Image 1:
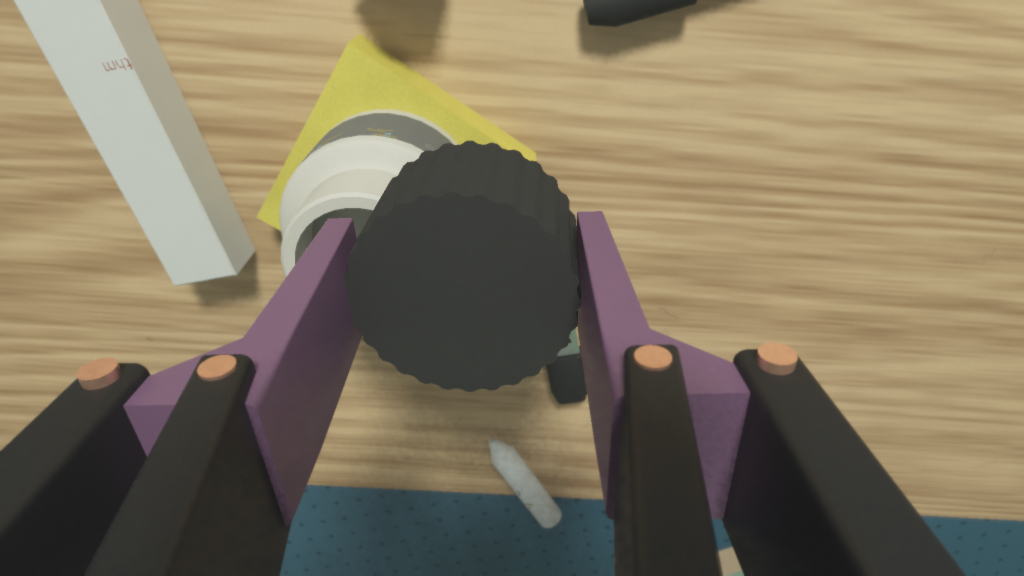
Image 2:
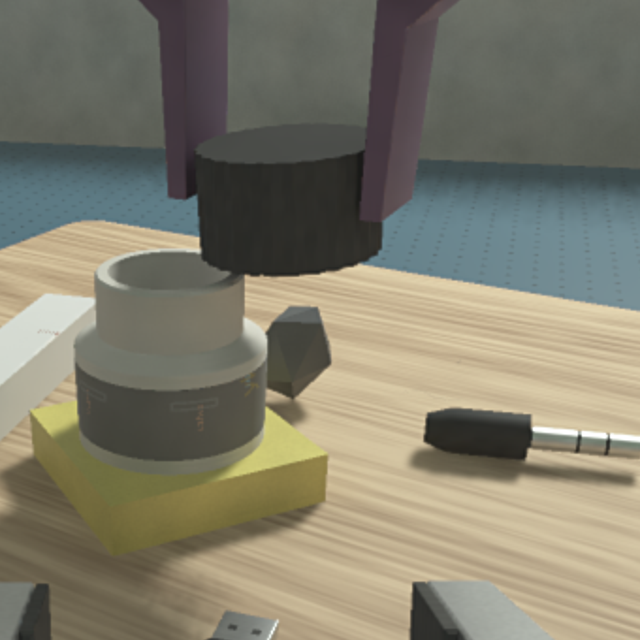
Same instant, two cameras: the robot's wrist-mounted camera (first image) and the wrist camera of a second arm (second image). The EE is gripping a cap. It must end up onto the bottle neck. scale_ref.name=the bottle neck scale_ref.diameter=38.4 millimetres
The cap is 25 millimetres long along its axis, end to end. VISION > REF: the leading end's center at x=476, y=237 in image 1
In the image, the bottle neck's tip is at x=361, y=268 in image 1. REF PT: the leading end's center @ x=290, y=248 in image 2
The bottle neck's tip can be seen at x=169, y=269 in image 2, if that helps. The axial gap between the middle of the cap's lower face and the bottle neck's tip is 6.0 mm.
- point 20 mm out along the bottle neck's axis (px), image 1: x=341, y=315
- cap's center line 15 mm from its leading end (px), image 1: x=468, y=273
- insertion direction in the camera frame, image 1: [0.01, -0.52, 0.85]
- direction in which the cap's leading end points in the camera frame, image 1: [0.06, -0.54, 0.84]
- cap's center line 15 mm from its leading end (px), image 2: x=289, y=187
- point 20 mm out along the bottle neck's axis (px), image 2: x=168, y=189
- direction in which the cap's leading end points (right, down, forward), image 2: [0.09, 0.87, 0.48]
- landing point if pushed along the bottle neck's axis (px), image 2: x=289, y=272
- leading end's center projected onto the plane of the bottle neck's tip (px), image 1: x=478, y=226

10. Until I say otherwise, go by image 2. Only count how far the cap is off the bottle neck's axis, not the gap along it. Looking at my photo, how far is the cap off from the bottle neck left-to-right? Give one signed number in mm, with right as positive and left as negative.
+30 mm

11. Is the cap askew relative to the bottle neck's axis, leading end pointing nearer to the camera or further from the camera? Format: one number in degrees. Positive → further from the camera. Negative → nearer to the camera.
0

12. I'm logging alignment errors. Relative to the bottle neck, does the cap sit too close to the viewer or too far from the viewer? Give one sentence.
It sits too close to the viewer.
